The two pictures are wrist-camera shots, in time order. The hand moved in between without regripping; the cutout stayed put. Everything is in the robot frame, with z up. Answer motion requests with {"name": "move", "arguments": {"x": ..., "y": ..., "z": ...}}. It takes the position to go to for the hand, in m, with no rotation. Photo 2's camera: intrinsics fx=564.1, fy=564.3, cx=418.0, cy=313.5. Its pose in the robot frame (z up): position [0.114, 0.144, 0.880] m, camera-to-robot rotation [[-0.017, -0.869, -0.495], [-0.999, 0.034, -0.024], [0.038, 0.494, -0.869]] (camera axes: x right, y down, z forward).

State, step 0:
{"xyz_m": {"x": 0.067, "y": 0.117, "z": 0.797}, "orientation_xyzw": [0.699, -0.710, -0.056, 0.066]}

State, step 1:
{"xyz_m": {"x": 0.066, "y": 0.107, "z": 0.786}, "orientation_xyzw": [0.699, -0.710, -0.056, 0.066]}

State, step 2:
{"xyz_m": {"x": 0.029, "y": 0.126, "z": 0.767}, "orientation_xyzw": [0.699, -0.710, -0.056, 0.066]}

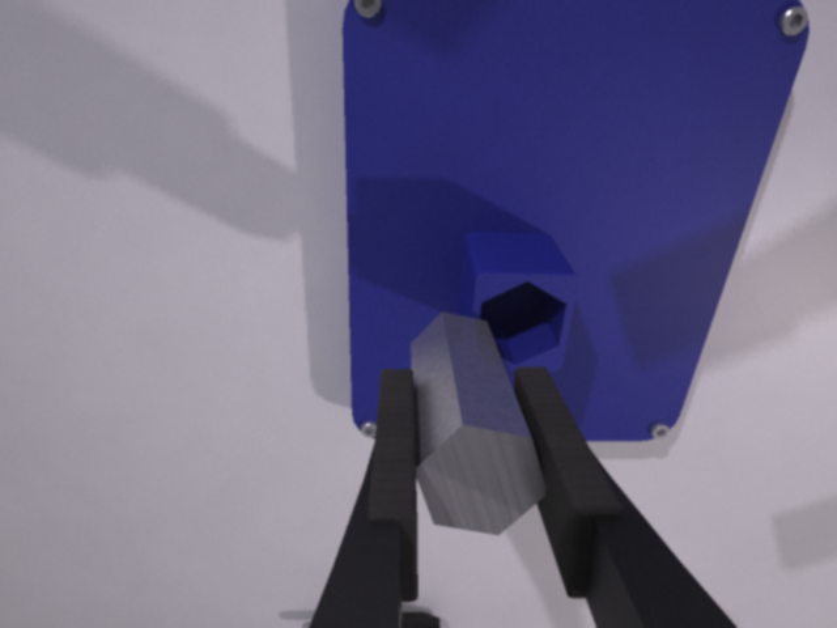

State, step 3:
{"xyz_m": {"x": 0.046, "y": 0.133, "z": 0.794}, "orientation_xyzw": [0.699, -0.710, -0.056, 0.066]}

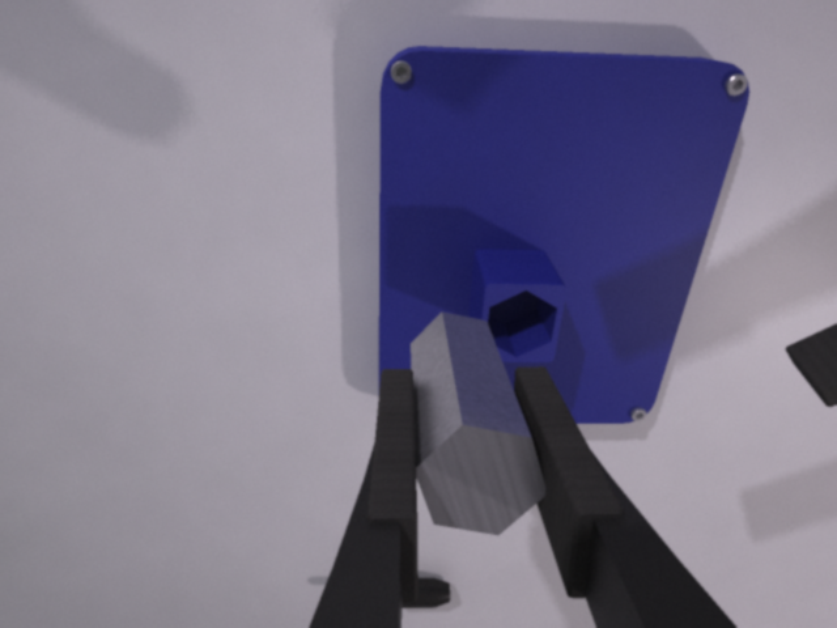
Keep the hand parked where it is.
{"name": "move", "arguments": {"x": 0.046, "y": 0.133, "z": 0.794}}

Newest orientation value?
[0.699, -0.710, -0.056, 0.066]

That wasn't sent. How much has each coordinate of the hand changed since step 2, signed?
{"x": 0.017, "y": 0.007, "z": 0.027}
